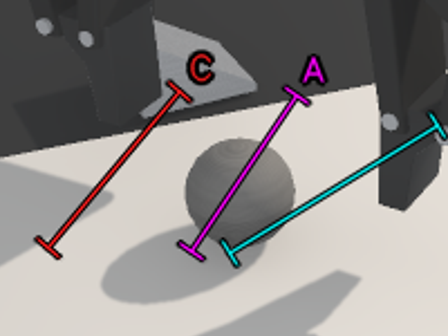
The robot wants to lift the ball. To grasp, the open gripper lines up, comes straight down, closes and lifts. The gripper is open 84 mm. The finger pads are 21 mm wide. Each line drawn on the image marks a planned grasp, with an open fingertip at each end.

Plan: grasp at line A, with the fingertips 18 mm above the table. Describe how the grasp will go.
It's held firmly, and lifts cleanly.
